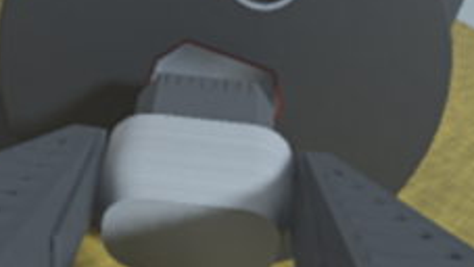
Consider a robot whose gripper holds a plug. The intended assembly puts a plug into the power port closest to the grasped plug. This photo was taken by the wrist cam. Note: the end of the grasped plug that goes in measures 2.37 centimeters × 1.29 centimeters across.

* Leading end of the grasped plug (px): [205, 107]
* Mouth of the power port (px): [216, 89]
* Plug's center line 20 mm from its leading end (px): [197, 179]
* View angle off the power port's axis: 22°
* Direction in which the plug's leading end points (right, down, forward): [0.10, -0.43, 0.90]
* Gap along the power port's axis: 8.4 mm
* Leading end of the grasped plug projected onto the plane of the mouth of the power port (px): [207, 89]

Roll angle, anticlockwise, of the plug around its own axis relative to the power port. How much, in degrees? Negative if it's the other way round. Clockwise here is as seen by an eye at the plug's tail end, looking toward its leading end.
14

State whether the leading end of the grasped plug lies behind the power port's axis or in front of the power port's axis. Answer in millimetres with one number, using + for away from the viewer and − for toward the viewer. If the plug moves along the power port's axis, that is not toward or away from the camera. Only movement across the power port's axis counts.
0.2

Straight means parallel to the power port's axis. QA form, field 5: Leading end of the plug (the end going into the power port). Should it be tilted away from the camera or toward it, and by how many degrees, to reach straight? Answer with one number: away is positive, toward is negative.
11°
